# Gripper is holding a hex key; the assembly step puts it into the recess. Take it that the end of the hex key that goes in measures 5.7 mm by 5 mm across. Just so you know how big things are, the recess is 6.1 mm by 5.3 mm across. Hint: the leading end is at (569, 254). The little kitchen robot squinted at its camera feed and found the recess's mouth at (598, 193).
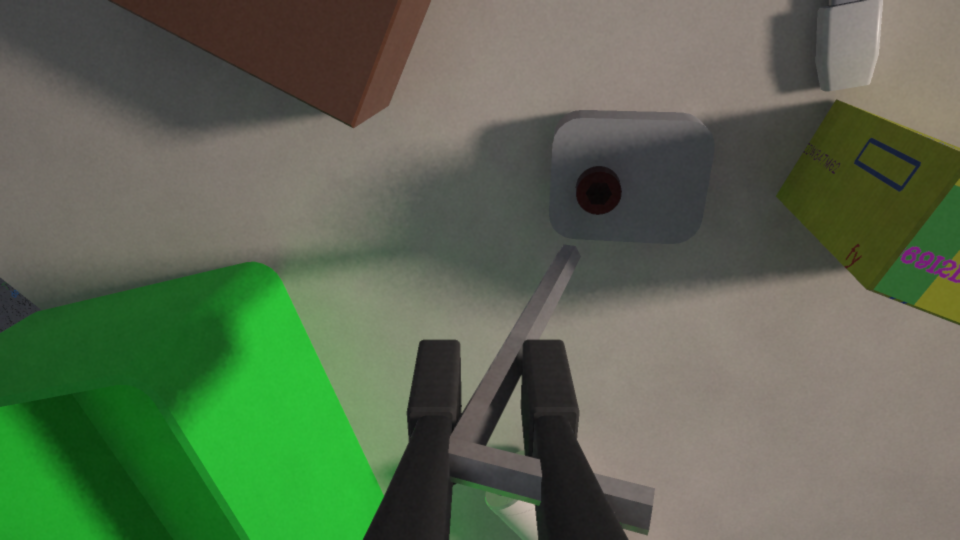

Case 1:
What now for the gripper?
Tilt the hex key's rear end 12 degrees right, pivoting on its leading end. Move the hex key 7.5 mm right and 14.1 mm closer to the camera. Then slide it straight in.
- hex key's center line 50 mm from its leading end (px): (507, 367)
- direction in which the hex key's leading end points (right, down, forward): [0.33, -0.41, 0.85]
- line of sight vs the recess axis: 18 degrees
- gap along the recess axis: 1.8 mm
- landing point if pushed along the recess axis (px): (569, 251)
